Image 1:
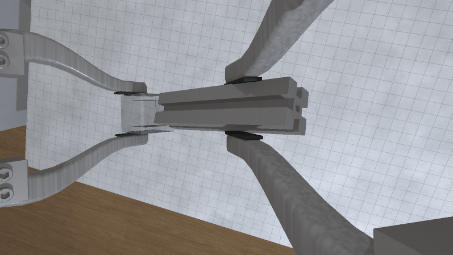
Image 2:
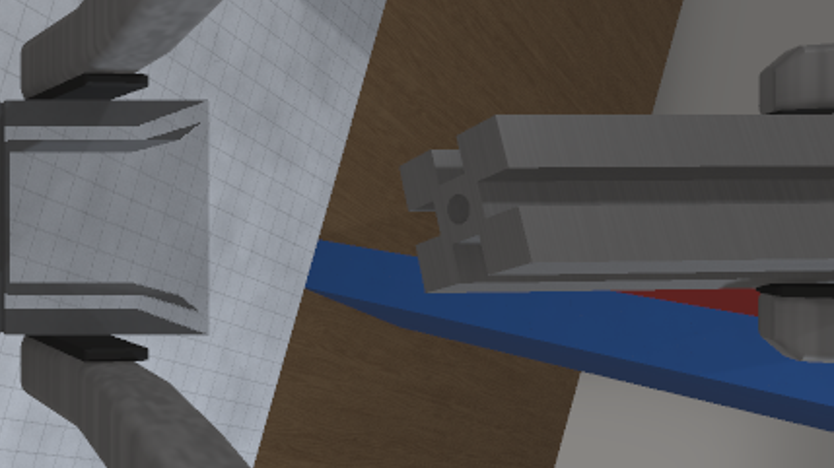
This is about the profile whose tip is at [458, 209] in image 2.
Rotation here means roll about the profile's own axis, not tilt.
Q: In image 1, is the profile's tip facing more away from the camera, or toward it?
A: away
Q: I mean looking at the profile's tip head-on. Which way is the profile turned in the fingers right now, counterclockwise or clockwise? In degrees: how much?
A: counterclockwise, 16°
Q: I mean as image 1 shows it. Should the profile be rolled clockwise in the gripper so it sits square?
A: no
